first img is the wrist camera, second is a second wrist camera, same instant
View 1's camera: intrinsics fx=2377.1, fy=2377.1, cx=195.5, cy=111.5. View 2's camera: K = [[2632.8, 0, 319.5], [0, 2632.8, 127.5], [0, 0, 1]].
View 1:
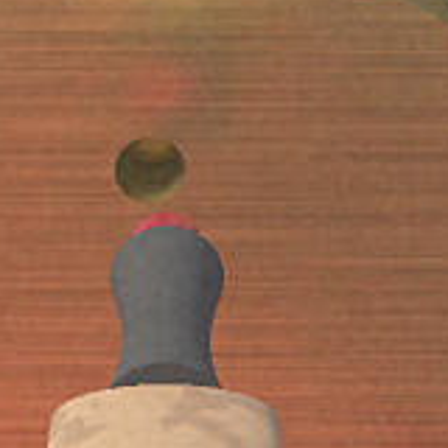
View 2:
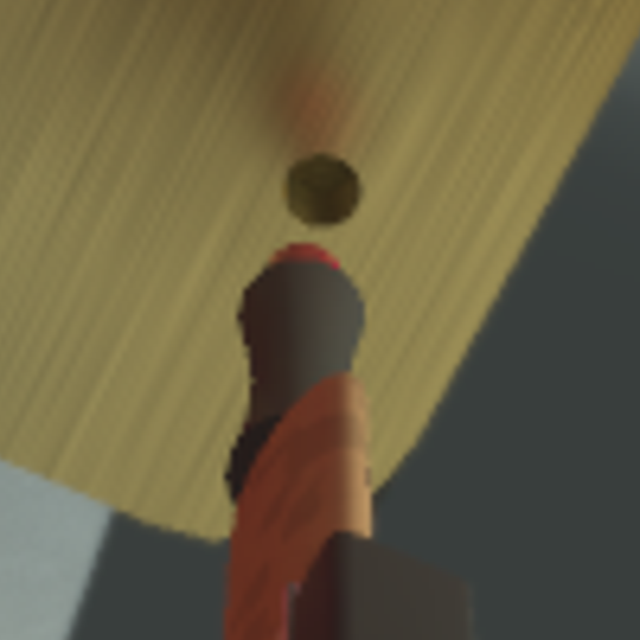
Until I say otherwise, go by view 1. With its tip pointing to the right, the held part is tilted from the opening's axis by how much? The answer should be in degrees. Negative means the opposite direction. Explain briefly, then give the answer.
Tip at [167, 237]
20 mm back along its center line: [165, 403]
If it were straight, that would be at [162, 403]
The difference has a component of 2.3 px to the right
At about 21.41 px/mm, that's 2.3 / 21.41 = 0.1 mm
Its back end leans asin(0.1 / 20) = 0° that way
Answer: 0
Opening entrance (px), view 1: [150, 170]
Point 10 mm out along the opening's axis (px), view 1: [146, 237]
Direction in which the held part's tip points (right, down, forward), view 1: [-0.01, -0.34, 0.94]
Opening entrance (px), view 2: [321, 191]
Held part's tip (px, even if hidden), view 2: [302, 270]
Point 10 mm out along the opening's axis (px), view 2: [321, 265]
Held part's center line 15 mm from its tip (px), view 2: [299, 404]
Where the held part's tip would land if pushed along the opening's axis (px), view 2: [303, 205]
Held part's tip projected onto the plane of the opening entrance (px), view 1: [169, 178]
